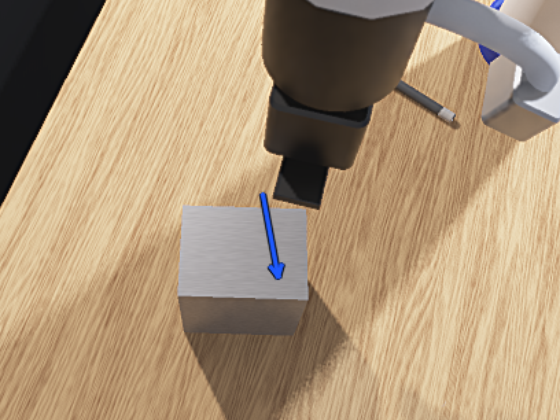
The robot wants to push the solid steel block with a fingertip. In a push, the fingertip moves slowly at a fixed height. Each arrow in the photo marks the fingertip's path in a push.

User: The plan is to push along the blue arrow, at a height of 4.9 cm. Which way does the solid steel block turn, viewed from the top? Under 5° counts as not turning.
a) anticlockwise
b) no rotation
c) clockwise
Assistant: c
